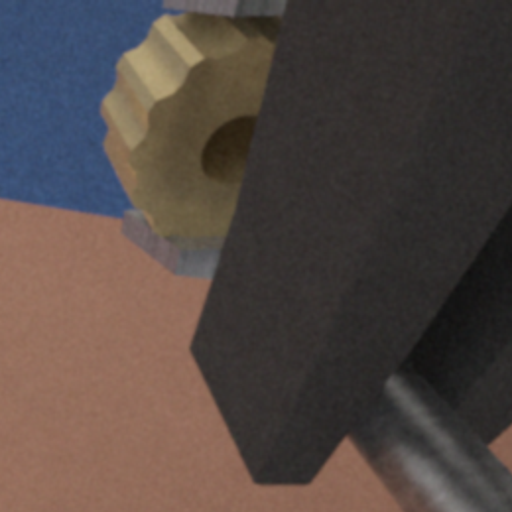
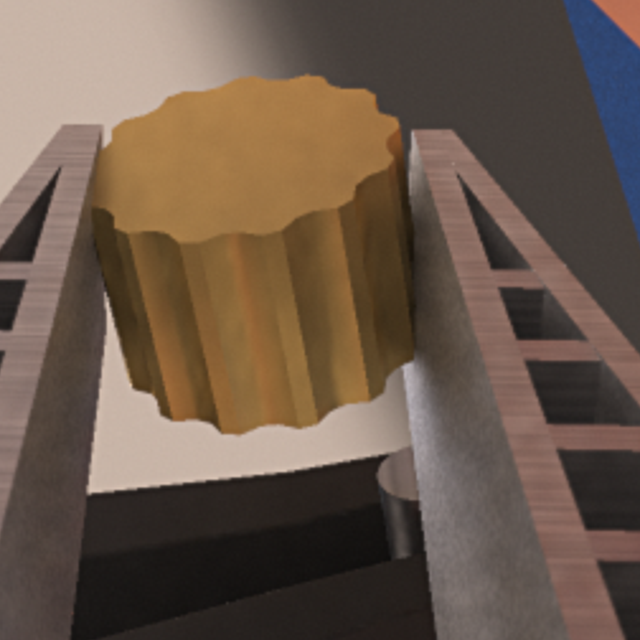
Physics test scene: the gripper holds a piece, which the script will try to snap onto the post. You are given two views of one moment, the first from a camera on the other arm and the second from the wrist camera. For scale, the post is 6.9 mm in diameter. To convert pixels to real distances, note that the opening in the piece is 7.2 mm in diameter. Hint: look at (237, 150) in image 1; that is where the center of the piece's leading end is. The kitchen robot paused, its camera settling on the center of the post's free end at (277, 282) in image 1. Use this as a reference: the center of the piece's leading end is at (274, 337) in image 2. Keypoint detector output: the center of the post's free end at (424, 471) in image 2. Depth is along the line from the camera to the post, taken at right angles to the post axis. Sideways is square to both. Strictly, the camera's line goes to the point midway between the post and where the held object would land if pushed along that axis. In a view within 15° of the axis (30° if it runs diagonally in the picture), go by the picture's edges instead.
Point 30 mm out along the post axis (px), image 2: (367, 97)
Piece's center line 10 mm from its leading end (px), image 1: (210, 116)
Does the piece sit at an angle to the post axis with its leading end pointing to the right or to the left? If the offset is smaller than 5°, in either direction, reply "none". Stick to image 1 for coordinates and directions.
none
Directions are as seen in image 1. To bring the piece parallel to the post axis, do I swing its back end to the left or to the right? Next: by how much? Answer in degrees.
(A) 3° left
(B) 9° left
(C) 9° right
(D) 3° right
A
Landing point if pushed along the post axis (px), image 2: (299, 465)
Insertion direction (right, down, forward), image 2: [0.18, 0.88, 0.44]
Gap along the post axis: 11.4 mm
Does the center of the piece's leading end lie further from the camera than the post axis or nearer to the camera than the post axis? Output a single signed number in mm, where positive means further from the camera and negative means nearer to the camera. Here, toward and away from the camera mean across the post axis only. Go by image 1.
-8.0
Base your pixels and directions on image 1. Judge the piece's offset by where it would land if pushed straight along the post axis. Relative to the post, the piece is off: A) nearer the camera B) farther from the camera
A
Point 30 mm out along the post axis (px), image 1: (178, 165)
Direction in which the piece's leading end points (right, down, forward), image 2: [0.18, 0.84, 0.51]
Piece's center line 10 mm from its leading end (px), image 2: (251, 220)
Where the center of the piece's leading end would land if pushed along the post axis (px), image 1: (284, 197)
